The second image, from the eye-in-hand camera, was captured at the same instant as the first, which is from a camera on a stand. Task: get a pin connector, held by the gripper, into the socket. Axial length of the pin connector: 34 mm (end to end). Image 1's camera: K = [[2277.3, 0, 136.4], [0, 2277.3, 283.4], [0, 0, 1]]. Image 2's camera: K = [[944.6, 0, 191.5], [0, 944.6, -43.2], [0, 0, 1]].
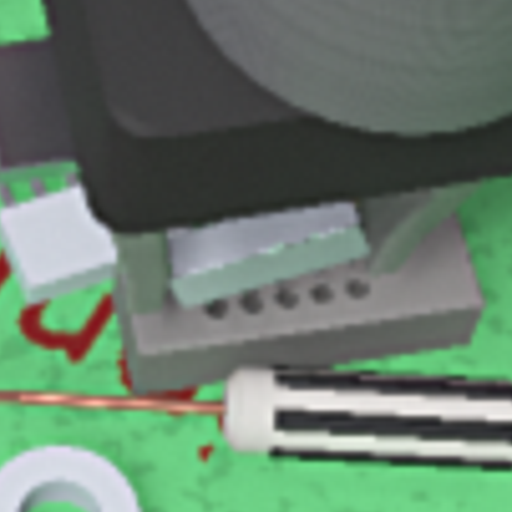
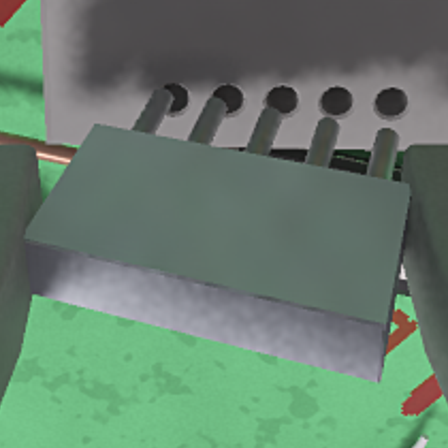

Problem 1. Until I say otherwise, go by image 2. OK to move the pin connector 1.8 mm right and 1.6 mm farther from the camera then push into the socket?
Not yet. Tilt the pin connector's back end 19 deg right and 7 deg closer to the camera, pivoting on its leading end. Then make that move, and slide it straight in.
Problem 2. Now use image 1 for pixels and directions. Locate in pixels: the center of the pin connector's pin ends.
(280, 278)
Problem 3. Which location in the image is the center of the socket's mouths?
(287, 297)
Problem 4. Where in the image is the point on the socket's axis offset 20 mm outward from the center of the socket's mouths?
(299, 251)
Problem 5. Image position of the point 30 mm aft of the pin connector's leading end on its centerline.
(260, 239)
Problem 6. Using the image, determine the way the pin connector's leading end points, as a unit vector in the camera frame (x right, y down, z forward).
[0.20, 0.27, 0.94]
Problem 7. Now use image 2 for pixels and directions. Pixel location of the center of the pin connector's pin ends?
(271, 116)
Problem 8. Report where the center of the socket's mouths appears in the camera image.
(282, 101)
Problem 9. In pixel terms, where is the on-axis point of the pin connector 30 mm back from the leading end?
(205, 279)
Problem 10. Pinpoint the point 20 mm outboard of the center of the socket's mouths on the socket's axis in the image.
(295, 177)
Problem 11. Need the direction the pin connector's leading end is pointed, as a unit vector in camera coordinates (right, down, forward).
[0.32, -0.47, 0.82]
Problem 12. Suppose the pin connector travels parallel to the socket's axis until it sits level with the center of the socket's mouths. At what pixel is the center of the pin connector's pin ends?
(268, 93)
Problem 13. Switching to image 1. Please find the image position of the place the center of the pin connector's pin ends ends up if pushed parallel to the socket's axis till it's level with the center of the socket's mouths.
(276, 293)
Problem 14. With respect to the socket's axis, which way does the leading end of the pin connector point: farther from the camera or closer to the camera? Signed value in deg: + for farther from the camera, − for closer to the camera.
17
